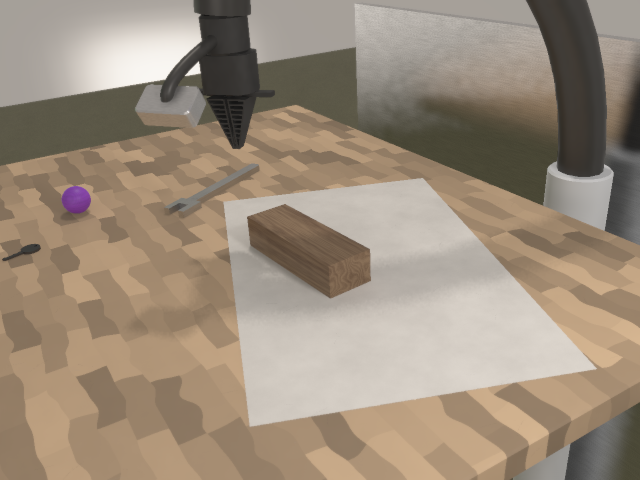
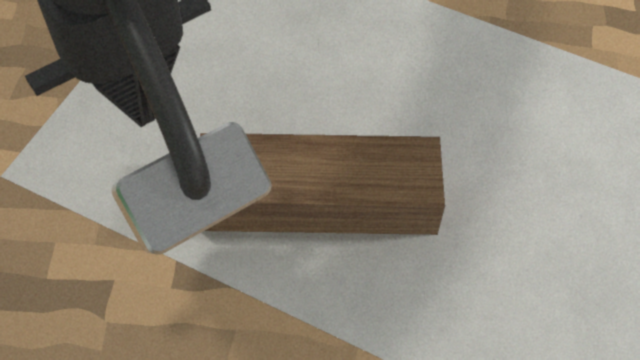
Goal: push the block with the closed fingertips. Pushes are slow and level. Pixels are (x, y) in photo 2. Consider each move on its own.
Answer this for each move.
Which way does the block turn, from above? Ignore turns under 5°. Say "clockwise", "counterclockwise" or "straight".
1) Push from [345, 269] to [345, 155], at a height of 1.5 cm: counterclockwise
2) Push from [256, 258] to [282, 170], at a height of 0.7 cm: clockwise
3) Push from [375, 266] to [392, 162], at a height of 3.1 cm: counterclockwise
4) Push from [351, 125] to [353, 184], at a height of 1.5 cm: clockwise
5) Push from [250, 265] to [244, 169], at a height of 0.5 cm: clockwise
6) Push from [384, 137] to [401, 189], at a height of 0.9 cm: clockwise
